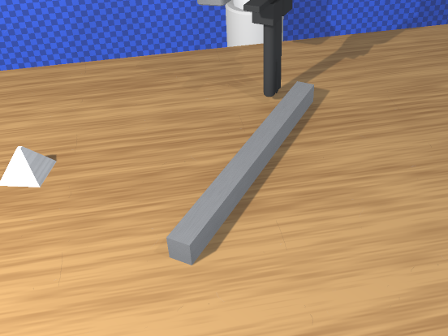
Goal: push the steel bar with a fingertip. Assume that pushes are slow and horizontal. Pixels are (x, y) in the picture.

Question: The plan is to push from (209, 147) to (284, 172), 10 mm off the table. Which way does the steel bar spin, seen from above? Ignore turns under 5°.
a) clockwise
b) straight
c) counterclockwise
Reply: c
